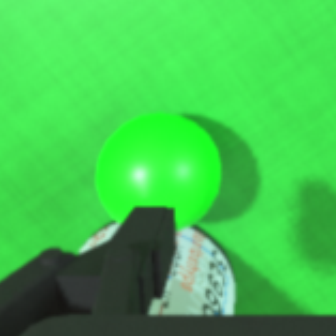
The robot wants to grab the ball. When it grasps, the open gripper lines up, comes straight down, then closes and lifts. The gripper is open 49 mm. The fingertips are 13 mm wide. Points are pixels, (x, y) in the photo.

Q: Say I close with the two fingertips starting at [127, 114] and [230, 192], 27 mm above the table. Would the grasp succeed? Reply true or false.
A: true
